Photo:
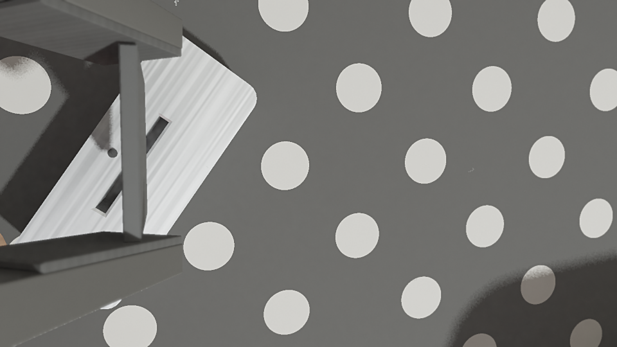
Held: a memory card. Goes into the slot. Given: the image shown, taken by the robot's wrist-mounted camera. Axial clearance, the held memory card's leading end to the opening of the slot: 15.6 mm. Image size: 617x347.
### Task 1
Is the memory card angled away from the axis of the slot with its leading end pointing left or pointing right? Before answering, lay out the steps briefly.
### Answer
Leading end at (140, 148)
30 mm back along its center line: (130, 144)
If it were straight, that would be at (115, 167)
The difference has a component of 16.7 px right
At about 8.57 px/mm, that's 16.7 / 8.57 = 1.9 mm
Its tail end leans asin(1.9 / 30) = 4° that way, so its leading end points left
So: Left
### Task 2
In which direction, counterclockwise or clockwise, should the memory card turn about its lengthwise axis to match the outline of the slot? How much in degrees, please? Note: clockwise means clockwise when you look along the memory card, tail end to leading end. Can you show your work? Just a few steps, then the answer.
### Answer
Across its leading end, its midline runs from (138, 83) to (141, 212)
Matched to the slot, that would run from (177, 96) to (102, 202)
So it's rolled about 34° counterclockwise
So: 34° clockwise
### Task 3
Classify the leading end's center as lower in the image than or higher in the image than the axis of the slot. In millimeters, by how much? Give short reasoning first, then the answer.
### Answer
Leading end at (140, 148), slot at (131, 164)
Gap along the axis ≈ 15.6 mm
Pushed straight in, it lands at (147, 142)
Its miss has a component of 21.8 px up in the image
Scale that way ≈ 4.57 px/mm
Offset = 21.8 / 4.57 = 4.8 mm
So: 4.8 mm higher
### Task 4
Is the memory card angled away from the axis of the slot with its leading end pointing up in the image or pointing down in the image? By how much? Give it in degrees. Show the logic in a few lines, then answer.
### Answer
Leading end at (140, 148)
30 mm back along its center line: (130, 144)
If it were straight, that would be at (115, 167)
The difference has a component of 22.0 px up in the image
At about 8.02 px/mm, that's 22.0 / 8.02 = 2.7 mm
Its tail end leans asin(2.7 / 30) = 5° that way, so its leading end points down in the image
So: 5° down
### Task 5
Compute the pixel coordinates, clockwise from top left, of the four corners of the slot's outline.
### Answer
(158, 115), (168, 122), (105, 214), (94, 208)
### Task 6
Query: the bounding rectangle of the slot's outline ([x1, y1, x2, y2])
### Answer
[94, 115, 168, 214]
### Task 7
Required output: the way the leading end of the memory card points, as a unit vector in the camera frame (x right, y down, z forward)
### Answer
[-0.30, -0.04, 0.95]
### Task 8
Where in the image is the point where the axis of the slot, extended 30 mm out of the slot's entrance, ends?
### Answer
(108, 186)
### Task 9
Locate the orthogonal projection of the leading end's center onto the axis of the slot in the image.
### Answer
(121, 174)
